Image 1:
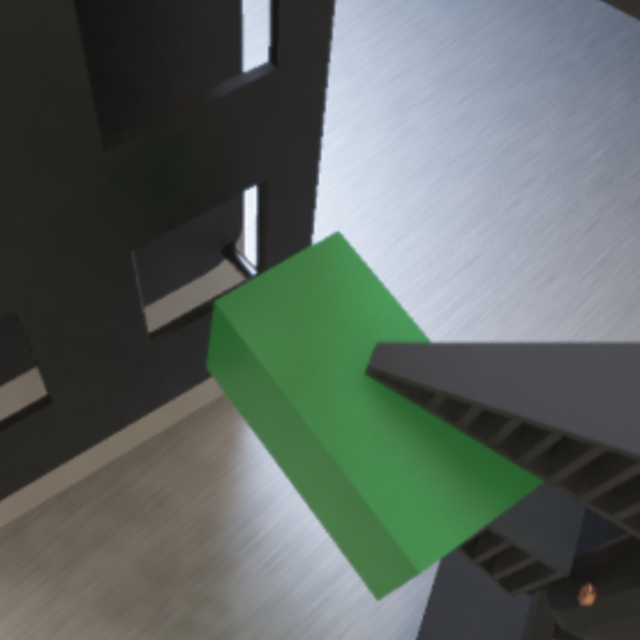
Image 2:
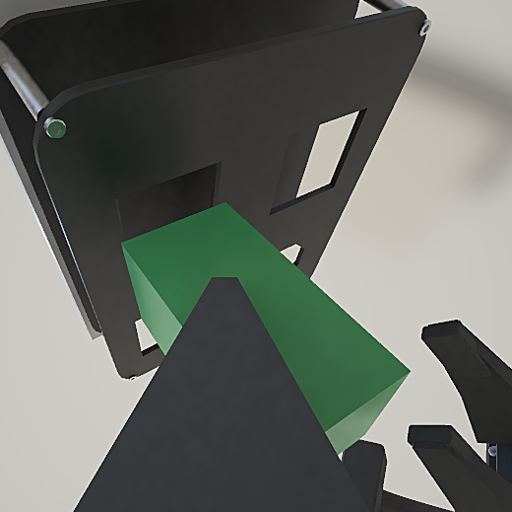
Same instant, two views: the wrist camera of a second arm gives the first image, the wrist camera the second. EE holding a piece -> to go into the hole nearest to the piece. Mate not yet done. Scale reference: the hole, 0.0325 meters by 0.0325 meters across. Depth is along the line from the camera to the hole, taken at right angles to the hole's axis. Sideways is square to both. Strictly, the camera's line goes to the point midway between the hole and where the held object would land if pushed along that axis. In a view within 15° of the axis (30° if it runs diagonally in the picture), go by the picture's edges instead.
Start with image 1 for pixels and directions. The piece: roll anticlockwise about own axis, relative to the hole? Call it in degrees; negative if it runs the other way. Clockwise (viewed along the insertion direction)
0
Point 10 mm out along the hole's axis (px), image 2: [188, 243]
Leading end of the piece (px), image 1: [268, 302]
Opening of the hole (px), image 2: [172, 222]
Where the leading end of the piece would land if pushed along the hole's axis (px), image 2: [155, 228]
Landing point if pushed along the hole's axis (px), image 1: [227, 256]
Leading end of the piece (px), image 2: [181, 264]
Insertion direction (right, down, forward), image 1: [-0.56, -0.71, 0.42]
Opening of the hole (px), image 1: [204, 268]
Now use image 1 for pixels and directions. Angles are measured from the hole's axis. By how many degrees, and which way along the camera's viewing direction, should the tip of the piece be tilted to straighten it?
10° away from the camera
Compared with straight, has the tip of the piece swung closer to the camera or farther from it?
closer
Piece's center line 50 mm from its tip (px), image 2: [286, 390]
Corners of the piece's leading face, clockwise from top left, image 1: [214, 301], [338, 229], [312, 303], [206, 367]
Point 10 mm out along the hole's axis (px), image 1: [229, 296]
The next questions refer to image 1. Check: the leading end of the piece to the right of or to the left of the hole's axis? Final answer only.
Right
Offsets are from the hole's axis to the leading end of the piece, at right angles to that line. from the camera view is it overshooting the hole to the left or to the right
to the right
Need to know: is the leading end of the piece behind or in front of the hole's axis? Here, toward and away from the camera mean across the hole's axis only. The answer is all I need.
Behind
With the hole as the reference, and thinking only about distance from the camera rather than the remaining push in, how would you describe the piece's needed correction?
Closer to the camera
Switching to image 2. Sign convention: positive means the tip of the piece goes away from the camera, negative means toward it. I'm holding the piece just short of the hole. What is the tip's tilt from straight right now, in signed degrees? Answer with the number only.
10
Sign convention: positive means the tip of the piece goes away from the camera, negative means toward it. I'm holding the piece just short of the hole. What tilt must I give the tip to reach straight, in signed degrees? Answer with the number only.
-10
